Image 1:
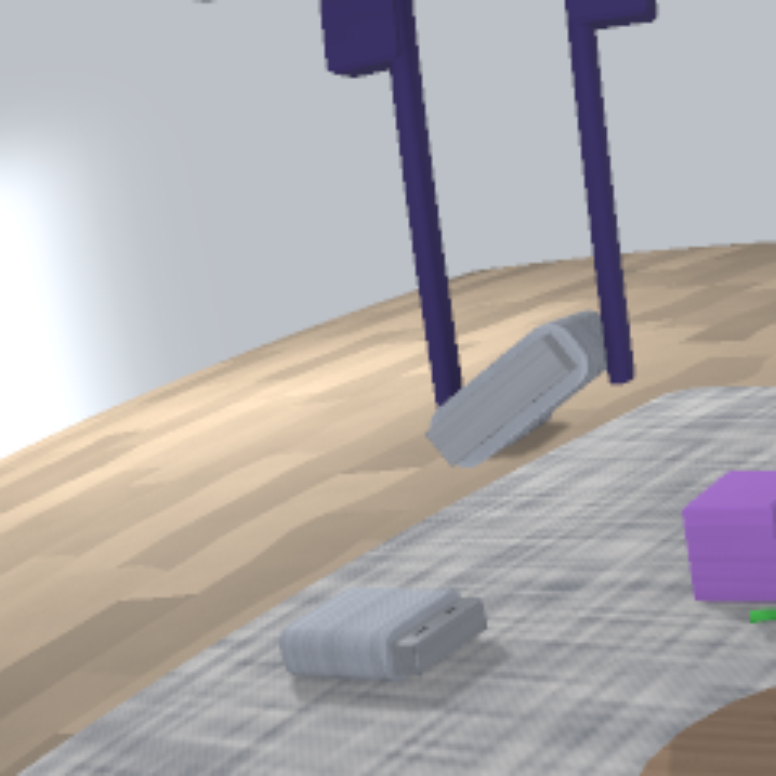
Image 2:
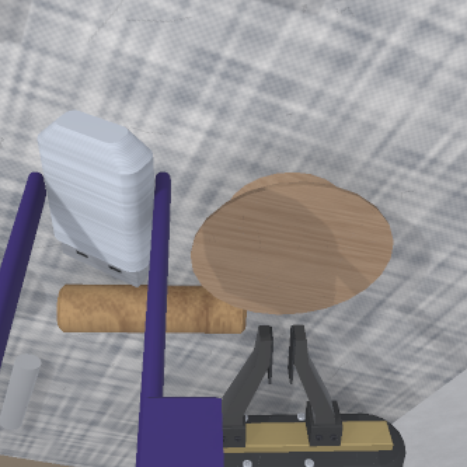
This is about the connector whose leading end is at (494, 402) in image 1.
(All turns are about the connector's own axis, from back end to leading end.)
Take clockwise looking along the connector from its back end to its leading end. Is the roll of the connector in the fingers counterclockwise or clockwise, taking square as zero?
clockwise

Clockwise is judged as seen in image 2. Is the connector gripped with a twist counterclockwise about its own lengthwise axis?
no

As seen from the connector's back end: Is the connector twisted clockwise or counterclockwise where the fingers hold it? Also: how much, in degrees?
31° clockwise
